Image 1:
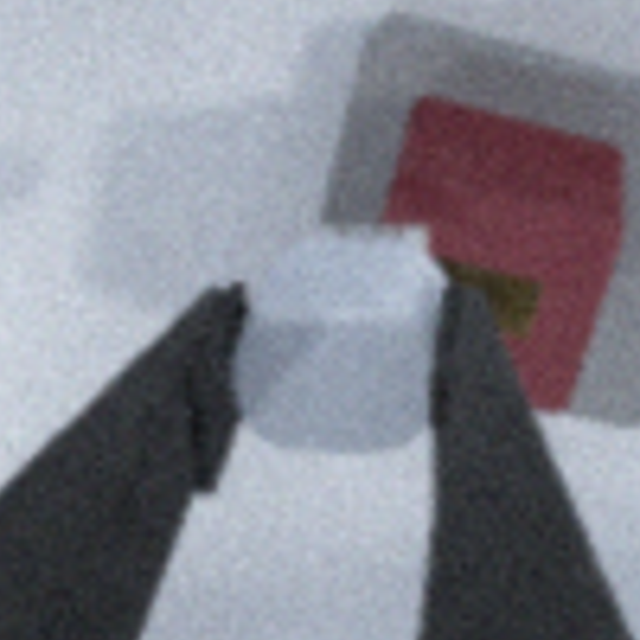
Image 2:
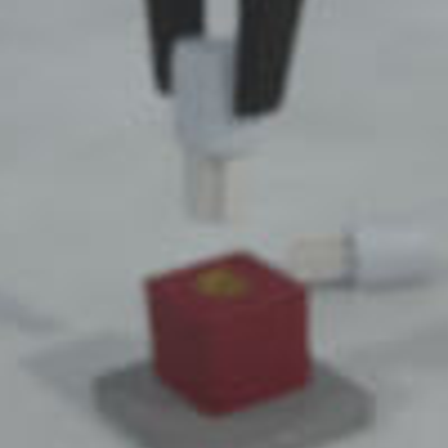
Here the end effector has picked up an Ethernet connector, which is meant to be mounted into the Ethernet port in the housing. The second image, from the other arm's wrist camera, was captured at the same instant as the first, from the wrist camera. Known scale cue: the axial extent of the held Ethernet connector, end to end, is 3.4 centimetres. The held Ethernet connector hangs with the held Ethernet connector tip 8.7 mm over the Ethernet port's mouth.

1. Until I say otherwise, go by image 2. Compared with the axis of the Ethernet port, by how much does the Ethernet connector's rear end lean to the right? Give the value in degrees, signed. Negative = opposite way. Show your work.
Tip at x=213, y=216
30 mm back along its center line: x=218, y=65
If it were straight, that would be at x=202, y=68
The difference has a component of 16.6 px to the right
At about 5.09 px/mm, that's 16.6 / 5.09 = 3.3 mm
Its rear end leans asin(3.3 / 30) = 6° that way, so its tip points to the left
Answer: +6

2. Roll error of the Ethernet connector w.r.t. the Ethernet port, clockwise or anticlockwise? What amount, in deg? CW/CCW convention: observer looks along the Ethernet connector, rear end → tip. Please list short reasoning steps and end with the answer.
Across its tip, its midline runs from x=193, y=209 to x=234, y=222
Matched to the Ethernet port, that would run from x=199, y=208 to x=228, y=224
So it's rolled about 16° anticlockwise
Answer: Anticlockwise, 16 degrees

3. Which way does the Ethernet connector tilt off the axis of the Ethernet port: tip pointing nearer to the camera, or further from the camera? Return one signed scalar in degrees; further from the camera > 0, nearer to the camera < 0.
-4

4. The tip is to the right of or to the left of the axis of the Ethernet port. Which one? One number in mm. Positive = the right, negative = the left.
-1.2

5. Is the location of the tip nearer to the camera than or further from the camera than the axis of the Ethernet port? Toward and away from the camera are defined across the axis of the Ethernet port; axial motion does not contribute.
Further

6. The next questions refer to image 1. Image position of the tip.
x=370, y=256

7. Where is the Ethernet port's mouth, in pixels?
x=482, y=297

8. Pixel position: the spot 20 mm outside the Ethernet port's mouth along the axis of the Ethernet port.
x=469, y=389

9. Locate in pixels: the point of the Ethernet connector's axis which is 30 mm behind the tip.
x=339, y=366

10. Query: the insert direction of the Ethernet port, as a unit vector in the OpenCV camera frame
[-0.01, -0.35, 0.94]

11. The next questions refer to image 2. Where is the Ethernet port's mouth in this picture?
x=224, y=282

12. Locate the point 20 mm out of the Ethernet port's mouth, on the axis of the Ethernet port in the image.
x=217, y=187

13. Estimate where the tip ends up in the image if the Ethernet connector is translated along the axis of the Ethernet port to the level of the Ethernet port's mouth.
x=216, y=255

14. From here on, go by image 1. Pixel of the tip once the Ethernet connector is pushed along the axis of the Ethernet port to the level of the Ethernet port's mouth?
x=380, y=220
